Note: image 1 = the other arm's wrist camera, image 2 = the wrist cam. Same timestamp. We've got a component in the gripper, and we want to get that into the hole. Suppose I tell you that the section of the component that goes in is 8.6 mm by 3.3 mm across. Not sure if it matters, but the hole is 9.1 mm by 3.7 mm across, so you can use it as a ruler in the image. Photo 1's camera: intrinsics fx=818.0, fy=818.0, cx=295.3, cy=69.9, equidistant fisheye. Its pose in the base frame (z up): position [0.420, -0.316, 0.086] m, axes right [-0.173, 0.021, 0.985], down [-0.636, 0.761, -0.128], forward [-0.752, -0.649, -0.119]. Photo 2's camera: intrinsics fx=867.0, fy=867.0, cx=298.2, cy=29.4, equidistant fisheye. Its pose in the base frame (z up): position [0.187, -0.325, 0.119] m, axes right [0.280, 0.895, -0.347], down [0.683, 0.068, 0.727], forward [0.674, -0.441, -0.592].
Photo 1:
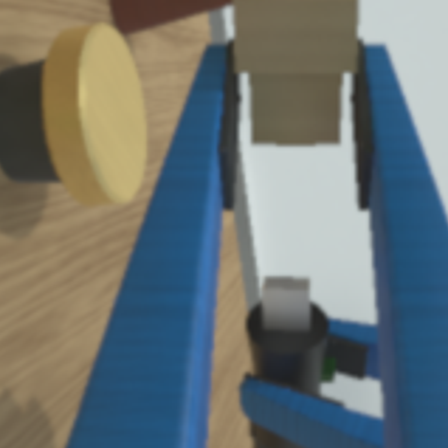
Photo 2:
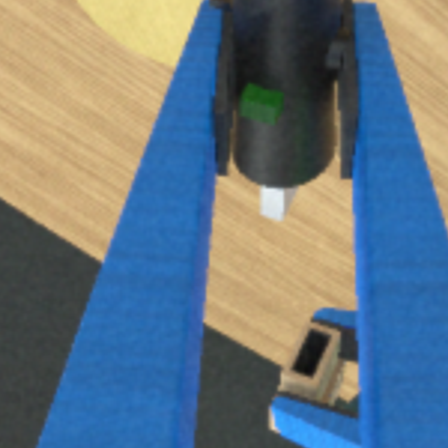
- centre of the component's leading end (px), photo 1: (286, 283)
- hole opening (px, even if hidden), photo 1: (295, 130)
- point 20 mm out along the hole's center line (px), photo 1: (295, 230)
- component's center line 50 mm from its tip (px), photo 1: (288, 424)
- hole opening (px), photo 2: (311, 352)
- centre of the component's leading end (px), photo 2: (282, 197)
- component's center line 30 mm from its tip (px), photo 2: (286, 45)
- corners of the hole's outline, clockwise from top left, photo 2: (311, 329), (330, 336), (311, 376), (292, 369)
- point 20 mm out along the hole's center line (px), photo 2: (316, 296)
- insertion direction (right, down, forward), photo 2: [-0.03, 0.76, 0.65]
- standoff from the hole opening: 40.9 mm
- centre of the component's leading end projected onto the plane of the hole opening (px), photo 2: (279, 332)
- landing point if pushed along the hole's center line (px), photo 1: (284, 100)

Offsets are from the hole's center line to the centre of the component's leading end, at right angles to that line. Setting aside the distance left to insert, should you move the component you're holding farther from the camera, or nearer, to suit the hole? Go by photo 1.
Nearer

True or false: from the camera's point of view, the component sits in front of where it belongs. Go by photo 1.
False

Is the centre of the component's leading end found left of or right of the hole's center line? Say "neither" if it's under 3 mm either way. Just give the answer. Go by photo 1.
neither

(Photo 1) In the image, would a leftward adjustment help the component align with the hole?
No

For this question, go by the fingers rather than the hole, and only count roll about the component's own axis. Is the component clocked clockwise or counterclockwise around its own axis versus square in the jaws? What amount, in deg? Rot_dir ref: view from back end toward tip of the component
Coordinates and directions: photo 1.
clockwise, 19°
